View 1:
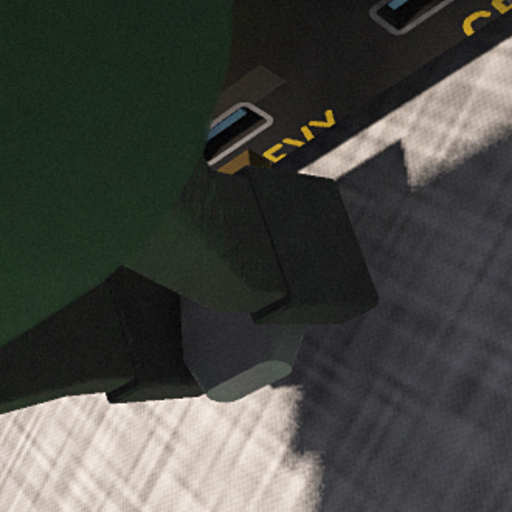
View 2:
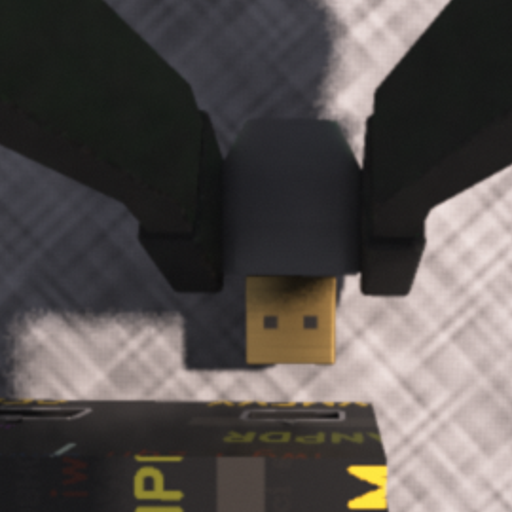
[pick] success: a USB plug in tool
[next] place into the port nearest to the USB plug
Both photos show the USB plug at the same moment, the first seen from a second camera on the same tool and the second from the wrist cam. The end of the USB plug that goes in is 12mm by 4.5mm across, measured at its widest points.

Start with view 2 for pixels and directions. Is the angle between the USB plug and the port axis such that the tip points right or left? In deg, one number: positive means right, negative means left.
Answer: 0
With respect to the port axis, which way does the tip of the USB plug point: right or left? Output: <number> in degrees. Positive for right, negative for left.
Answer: 0
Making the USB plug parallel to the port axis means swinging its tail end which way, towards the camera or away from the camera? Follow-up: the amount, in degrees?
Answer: 0°
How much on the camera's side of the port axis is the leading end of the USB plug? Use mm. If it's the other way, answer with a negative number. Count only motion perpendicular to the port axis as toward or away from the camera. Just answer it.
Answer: 0
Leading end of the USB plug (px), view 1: (228, 175)
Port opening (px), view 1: (224, 134)
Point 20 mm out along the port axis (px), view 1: (234, 251)
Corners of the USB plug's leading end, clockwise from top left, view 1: (187, 189), (248, 147), (271, 160), (210, 201)
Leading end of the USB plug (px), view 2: (291, 362)
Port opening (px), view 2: (293, 415)
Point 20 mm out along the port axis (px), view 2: (294, 271)
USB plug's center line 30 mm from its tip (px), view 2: (291, 141)
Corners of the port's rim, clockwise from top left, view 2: (250, 411), (339, 412), (339, 419), (245, 418)
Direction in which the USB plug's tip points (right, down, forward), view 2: [-0.01, 1.00, 0.07]
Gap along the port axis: 7 mm
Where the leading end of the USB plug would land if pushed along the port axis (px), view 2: (291, 415)
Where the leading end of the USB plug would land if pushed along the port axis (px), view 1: (225, 133)
